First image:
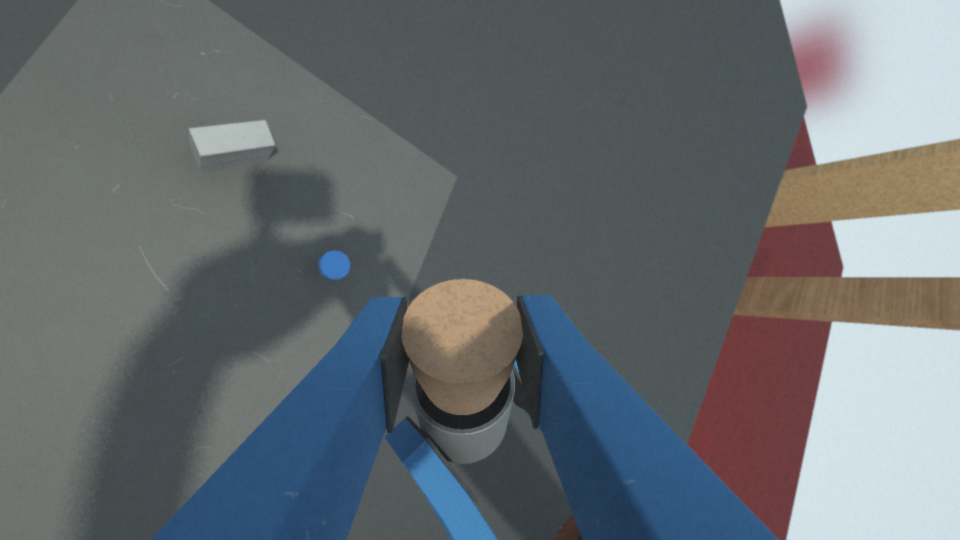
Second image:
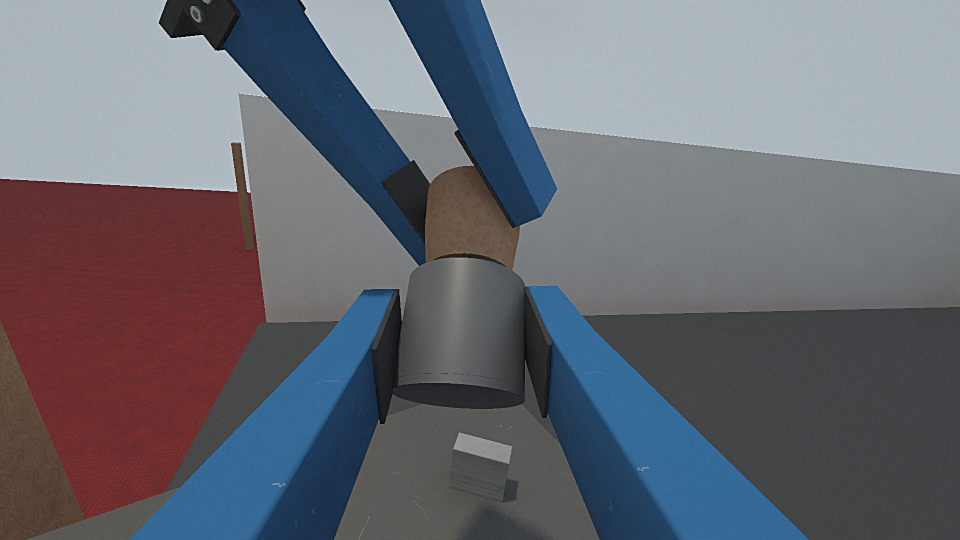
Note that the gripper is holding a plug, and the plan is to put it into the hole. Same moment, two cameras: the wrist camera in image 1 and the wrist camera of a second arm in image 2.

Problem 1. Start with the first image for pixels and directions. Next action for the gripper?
It's lined up and straight, so guide it straight in.
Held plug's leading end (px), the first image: [463, 375]
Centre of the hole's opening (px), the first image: [463, 380]
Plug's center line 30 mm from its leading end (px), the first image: [462, 325]
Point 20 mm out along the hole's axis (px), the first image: [462, 351]
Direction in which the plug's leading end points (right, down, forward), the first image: [-0.03, 0.66, 0.75]
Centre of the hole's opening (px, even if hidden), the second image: [467, 285]
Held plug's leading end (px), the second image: [468, 275]
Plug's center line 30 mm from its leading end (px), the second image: [475, 199]
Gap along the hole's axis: 3.9 mm
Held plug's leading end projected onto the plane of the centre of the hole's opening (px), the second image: [467, 286]
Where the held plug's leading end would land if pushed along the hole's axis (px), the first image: [463, 380]
